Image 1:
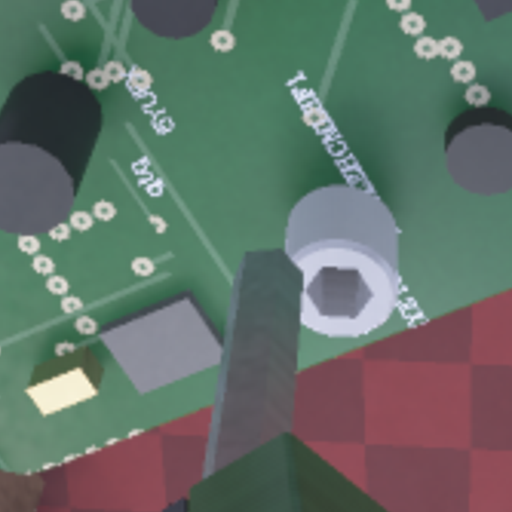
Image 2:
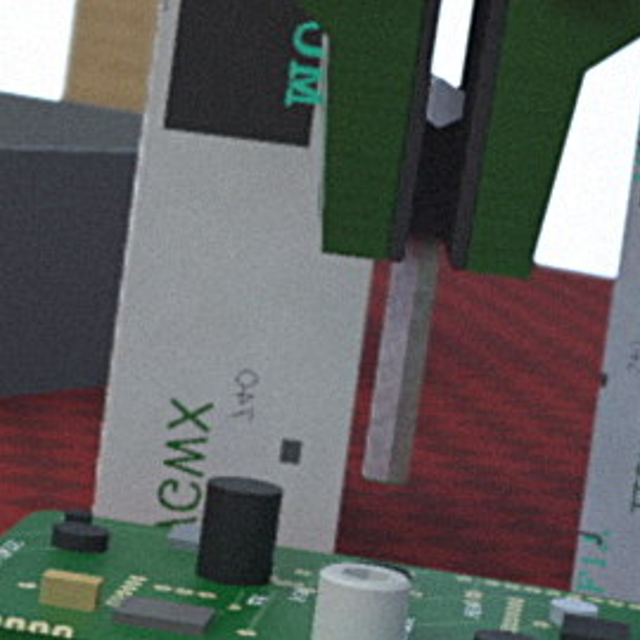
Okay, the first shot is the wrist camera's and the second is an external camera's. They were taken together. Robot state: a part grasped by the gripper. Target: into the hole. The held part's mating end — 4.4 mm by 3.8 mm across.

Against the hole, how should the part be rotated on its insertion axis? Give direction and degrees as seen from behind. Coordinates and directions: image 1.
Clockwise 10°
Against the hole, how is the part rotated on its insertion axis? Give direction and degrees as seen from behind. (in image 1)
Anticlockwise 10°
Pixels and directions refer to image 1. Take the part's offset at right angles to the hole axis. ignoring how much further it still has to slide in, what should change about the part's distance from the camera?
make it farther
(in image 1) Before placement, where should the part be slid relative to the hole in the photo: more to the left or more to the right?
It should be slid more to the right.
